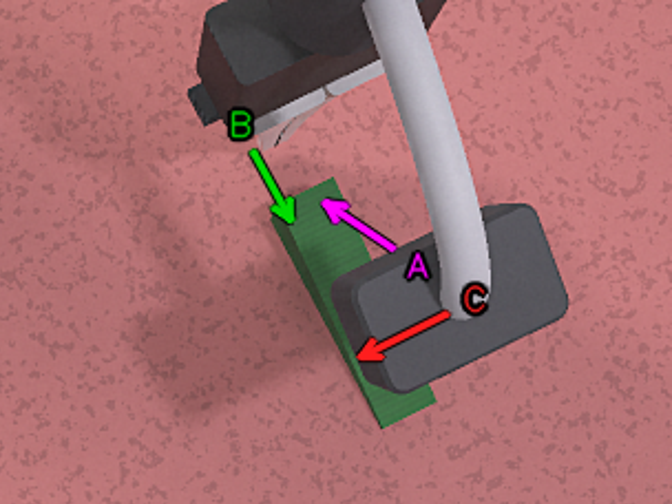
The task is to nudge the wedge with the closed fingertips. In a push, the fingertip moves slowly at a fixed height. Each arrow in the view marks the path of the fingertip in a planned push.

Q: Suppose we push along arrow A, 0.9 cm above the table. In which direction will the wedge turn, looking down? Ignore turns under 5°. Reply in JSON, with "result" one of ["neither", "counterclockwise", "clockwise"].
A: {"result": "counterclockwise"}
